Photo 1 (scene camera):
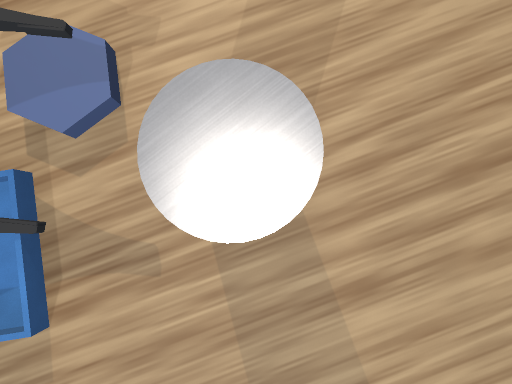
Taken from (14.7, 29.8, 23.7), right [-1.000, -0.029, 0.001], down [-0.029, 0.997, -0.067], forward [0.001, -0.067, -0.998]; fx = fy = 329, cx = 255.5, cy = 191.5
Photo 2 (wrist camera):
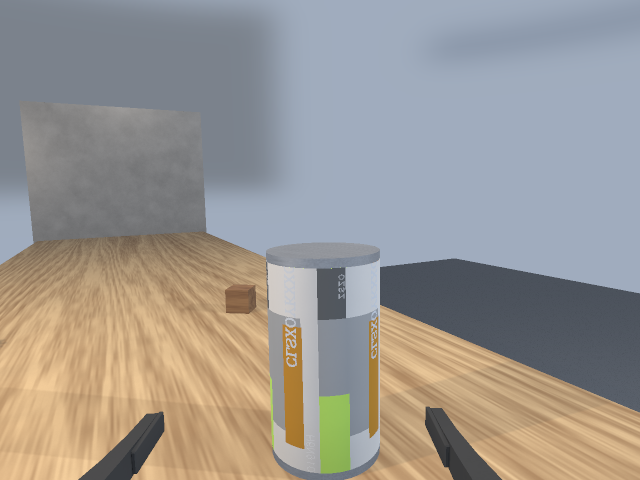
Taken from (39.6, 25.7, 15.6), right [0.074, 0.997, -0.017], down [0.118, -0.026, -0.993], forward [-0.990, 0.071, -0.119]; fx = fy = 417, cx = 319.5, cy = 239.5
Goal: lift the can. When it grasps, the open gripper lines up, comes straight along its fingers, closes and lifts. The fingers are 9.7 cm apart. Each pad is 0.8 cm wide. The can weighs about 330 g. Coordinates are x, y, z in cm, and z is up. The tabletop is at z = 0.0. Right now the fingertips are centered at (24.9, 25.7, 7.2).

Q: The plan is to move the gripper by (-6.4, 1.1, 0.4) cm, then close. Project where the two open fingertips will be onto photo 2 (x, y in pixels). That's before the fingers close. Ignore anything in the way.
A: (221, 344) and (406, 341)

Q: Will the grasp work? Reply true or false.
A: false
